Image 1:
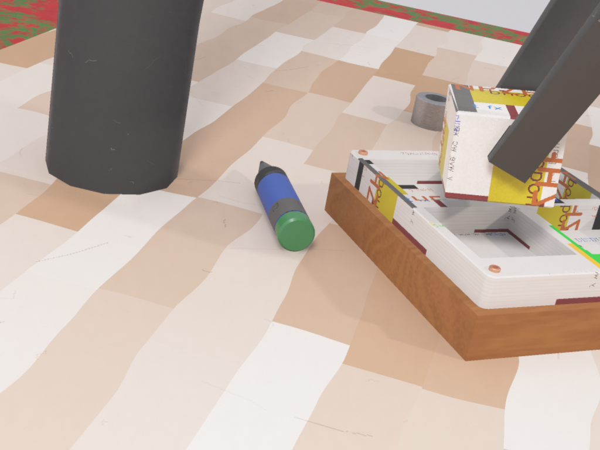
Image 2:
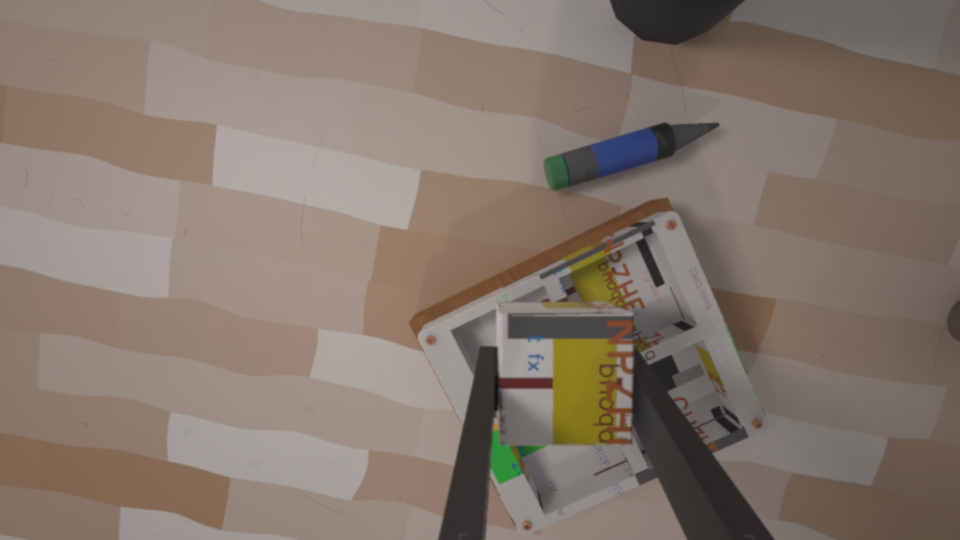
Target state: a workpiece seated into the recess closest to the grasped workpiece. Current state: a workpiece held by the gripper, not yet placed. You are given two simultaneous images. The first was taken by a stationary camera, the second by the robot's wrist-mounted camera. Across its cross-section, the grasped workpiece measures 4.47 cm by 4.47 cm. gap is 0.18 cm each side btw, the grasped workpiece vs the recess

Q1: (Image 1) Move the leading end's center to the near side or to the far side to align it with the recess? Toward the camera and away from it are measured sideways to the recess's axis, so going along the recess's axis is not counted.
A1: near side
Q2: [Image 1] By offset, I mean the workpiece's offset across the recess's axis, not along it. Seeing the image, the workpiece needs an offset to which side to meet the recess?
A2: The right
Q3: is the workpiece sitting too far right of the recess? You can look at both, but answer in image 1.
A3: no
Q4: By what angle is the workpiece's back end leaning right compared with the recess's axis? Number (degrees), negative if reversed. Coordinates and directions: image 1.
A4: -5.1
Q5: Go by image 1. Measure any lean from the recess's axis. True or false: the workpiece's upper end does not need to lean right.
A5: false
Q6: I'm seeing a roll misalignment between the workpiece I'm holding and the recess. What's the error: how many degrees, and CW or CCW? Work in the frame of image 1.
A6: 26.1° CW
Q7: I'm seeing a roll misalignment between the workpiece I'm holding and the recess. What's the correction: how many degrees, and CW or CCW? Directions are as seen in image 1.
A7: 26.1° CCW
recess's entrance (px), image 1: (498, 230)
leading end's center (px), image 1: (492, 184)
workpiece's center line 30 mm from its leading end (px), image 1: (503, 117)
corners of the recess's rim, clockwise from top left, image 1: (423, 207), (514, 206), (577, 254), (480, 258)
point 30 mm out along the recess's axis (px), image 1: (516, 165)
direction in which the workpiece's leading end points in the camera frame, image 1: [-0.07, 0.91, 0.40]
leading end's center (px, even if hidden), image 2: (548, 353)
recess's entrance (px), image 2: (519, 353)
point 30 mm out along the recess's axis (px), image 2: (525, 378)
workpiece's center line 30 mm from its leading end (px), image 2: (562, 374)
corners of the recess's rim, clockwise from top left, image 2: (450, 330), (544, 285), (587, 376), (495, 419)
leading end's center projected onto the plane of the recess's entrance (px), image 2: (543, 342)
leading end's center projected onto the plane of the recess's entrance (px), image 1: (483, 218)
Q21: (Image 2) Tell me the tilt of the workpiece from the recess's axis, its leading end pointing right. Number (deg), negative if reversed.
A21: -2.2
